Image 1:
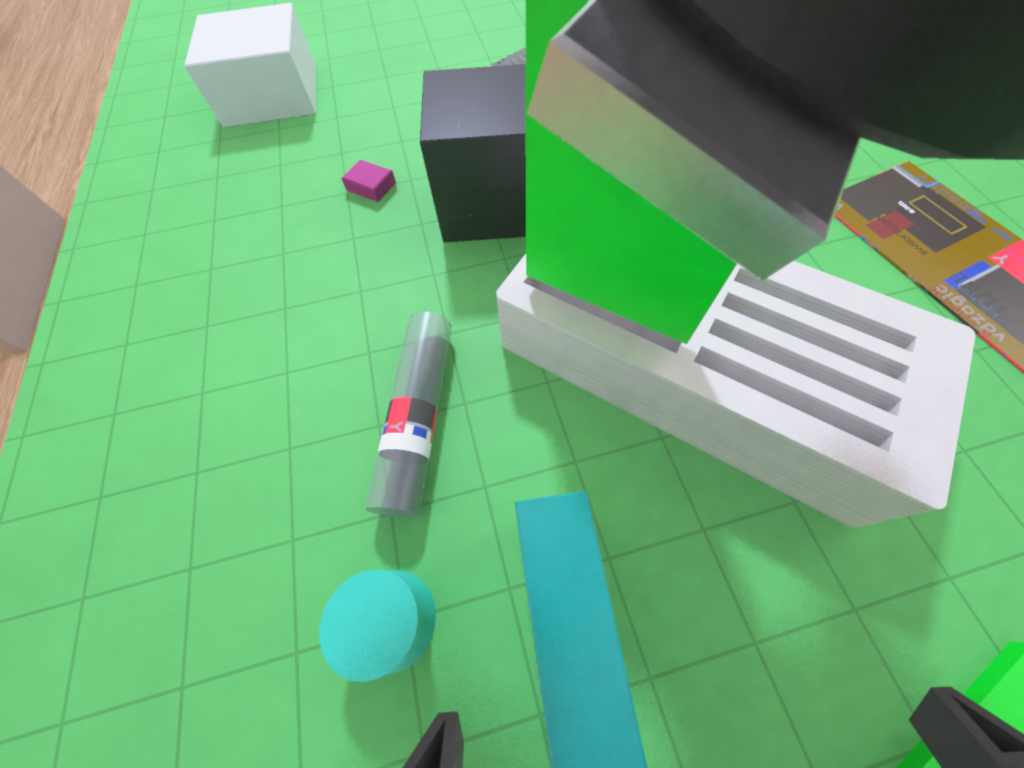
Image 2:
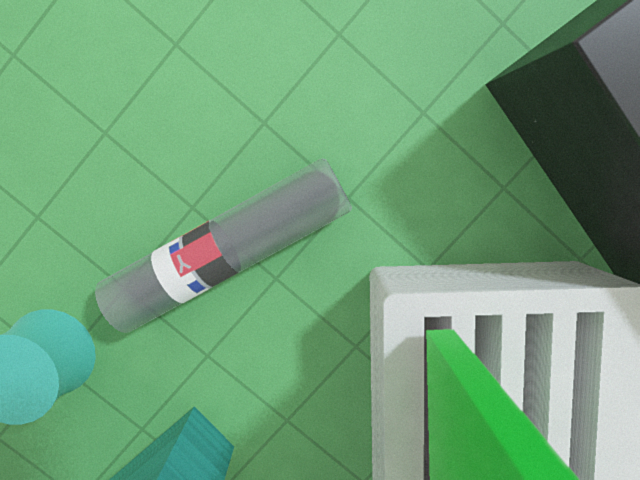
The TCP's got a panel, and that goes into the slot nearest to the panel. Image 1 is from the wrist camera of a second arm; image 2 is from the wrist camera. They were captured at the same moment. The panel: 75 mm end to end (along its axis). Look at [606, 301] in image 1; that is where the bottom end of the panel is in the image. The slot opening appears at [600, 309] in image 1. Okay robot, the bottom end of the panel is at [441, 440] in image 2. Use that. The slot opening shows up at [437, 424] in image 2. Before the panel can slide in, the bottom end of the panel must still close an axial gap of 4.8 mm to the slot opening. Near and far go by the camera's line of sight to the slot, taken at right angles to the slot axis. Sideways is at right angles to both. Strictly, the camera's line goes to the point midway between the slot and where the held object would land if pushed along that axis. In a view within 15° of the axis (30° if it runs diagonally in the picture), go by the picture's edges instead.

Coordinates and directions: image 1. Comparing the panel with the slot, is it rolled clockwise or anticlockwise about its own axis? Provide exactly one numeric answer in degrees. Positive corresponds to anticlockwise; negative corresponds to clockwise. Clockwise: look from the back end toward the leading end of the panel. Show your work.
Across its leading end, its midline runs from [530, 269] to [690, 337]
Matched to the slot, that would run from [531, 267] to [689, 338]
So it's rolled about 1° anticlockwise
Answer: 1
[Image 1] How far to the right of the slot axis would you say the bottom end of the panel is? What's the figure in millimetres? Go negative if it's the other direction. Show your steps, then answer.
Leading end at [606, 301], slot at [600, 309]
Gap along the axis ≈ 4.8 mm
Pushed straight in, it lands at [604, 310]
Its miss has a component of 4.2 px to the right
Scale that way ≈ 3.17 px/mm
Offset = 4.2 / 3.17 = 1.3 mm
Answer: 1.3
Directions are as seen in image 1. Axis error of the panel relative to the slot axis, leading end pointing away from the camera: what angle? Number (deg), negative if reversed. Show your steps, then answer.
If it were straight, the panel would be seen about 39° from end-on
It's seen about 39° from end-on
Its back end leans 39 - 39 = 0°
Answer: 0
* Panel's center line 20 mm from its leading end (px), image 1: [618, 255]
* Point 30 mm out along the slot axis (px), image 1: [617, 238]
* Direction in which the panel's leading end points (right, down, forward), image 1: [0.03, 0.45, 0.89]
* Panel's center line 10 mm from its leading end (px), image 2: [453, 466]
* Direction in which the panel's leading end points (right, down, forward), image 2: [0.00, -0.15, 0.99]
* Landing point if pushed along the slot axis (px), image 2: [436, 429]
